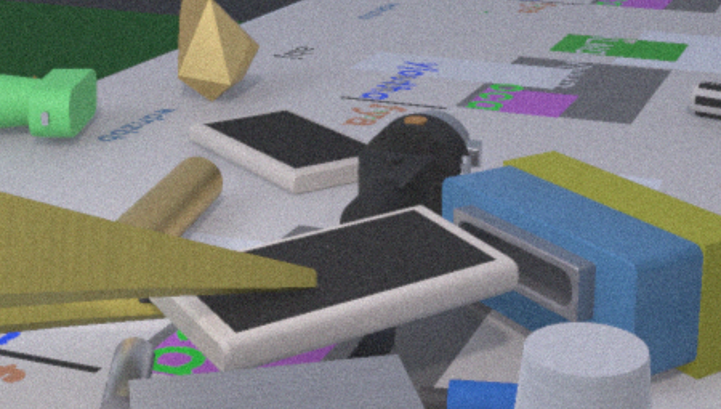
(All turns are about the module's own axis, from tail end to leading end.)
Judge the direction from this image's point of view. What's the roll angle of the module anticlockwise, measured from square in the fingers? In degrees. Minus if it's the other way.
-31
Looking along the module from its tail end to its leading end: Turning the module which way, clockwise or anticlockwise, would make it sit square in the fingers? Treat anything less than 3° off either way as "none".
anticlockwise
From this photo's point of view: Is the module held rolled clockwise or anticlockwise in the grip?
clockwise
